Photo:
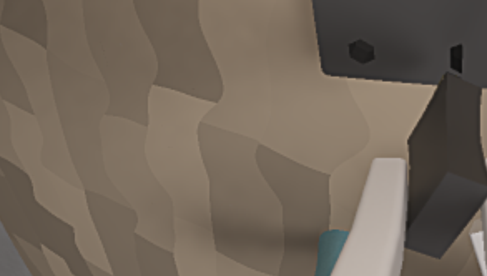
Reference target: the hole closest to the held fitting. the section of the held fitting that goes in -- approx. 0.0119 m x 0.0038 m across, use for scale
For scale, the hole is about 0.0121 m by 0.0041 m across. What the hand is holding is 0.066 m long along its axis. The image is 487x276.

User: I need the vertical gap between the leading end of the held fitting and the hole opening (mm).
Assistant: 10 mm
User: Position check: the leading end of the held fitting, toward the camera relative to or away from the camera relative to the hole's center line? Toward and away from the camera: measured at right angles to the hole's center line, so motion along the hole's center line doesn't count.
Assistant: Away
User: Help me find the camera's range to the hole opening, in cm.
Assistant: 18.6 cm
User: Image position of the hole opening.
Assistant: x=455, y=59
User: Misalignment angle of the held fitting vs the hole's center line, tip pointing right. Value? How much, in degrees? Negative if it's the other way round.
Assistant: -6.5
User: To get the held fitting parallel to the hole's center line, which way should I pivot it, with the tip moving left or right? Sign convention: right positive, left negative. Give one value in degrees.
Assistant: 6.5
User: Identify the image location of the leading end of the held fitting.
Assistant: x=443, y=79
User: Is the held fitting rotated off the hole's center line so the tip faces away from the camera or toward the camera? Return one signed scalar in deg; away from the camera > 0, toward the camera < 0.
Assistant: 7.0
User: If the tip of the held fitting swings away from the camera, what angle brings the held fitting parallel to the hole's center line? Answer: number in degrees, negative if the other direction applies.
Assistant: -7.0
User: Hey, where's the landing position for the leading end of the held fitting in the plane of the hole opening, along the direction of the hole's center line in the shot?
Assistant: x=447, y=62
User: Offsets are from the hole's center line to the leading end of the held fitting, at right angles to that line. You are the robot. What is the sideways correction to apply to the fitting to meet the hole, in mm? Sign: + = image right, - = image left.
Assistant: +3 mm
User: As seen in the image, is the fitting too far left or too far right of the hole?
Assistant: Too far left
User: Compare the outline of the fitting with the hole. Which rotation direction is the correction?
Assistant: Counterclockwise
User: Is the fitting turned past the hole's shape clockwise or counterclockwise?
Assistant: clockwise
